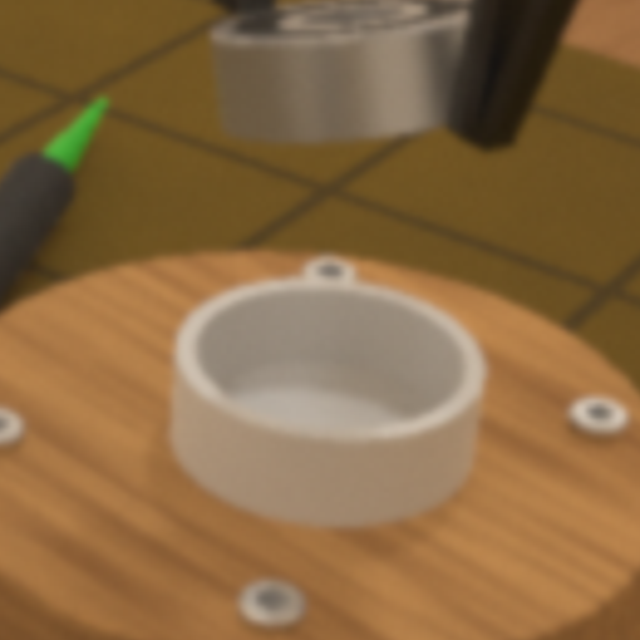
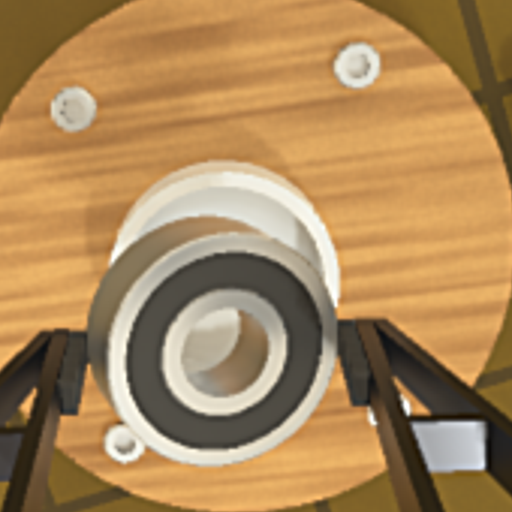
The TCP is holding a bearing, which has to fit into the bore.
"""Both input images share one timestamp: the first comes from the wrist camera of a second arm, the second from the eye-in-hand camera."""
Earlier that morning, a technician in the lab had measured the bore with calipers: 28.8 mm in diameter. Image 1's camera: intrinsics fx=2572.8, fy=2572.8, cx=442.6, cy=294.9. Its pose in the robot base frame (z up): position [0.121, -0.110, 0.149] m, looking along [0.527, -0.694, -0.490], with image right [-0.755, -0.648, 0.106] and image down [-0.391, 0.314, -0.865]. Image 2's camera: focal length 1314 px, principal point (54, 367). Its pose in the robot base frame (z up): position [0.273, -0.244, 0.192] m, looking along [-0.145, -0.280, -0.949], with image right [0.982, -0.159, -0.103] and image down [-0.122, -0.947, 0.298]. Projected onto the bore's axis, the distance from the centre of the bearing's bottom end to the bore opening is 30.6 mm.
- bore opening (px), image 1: (331, 355)
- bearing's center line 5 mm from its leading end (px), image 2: (212, 341)
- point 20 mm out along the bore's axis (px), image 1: (347, 187)
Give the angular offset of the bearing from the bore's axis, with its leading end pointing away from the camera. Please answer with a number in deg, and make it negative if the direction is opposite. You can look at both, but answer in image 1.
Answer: -15
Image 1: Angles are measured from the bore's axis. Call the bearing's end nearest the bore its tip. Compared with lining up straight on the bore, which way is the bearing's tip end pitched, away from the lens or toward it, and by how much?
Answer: Toward the lens, 15°
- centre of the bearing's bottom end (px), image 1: (362, 112)
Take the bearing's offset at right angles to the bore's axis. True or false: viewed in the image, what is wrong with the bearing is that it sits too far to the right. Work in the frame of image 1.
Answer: True
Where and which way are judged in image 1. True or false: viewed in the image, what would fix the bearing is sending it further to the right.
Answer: False
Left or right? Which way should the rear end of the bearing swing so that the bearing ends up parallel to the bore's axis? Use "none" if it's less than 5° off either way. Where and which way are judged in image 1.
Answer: right
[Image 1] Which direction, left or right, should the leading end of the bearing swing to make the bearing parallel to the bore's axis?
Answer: left
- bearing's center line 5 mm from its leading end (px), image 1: (356, 62)
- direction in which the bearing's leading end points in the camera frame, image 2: [-0.23, -0.31, 0.92]
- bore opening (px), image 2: (222, 287)
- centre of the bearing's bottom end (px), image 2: (197, 329)
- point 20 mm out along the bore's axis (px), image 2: (225, 324)
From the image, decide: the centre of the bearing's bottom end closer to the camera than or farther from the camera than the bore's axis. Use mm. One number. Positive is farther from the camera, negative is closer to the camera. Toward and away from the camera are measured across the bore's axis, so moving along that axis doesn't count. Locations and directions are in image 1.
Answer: -4.1
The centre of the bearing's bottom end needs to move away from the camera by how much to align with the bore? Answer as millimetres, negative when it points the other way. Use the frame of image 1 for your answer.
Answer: 4.1
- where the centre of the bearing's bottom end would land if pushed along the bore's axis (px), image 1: (335, 376)
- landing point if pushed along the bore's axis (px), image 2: (197, 271)
